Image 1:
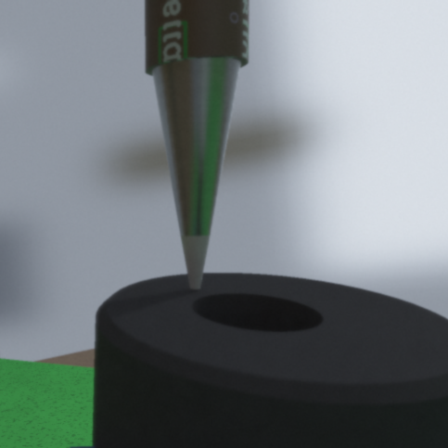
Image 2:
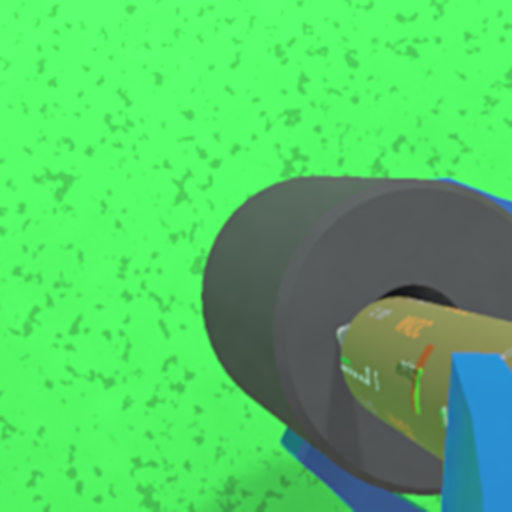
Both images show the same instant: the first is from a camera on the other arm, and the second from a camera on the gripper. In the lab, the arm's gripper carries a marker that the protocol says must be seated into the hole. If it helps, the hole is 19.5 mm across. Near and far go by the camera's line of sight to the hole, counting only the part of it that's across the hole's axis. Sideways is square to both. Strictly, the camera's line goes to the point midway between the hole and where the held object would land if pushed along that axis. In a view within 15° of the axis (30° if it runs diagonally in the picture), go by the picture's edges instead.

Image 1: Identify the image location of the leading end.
(195, 288)
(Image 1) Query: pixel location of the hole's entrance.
(255, 310)
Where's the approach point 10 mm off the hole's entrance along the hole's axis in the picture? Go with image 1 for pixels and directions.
(260, 249)
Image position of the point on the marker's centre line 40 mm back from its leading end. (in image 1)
(195, 58)
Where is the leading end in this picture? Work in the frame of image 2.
(341, 333)
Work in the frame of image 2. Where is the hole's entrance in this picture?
(415, 341)
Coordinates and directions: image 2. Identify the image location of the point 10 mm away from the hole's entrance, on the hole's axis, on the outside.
(439, 350)
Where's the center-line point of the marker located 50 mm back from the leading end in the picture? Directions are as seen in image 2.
(425, 369)
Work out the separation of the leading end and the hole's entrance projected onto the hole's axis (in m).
0.0003 m
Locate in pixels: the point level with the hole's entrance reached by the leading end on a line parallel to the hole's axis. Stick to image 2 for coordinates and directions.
(341, 333)
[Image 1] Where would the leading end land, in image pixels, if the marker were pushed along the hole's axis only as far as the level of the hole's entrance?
(195, 289)
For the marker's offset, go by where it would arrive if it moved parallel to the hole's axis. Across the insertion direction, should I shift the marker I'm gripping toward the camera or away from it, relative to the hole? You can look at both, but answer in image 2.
I should shift it away from the camera.
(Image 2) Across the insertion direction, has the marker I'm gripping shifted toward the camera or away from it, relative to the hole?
It has shifted toward the camera.
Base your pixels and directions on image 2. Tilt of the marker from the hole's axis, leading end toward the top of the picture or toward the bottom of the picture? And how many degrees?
0 degrees
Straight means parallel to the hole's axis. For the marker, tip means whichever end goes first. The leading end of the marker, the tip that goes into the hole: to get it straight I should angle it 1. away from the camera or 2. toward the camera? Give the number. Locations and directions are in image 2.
2
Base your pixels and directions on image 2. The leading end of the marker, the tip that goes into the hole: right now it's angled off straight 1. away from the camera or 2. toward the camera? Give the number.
1
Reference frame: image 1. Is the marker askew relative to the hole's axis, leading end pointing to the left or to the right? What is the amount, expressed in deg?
Right, 4 degrees
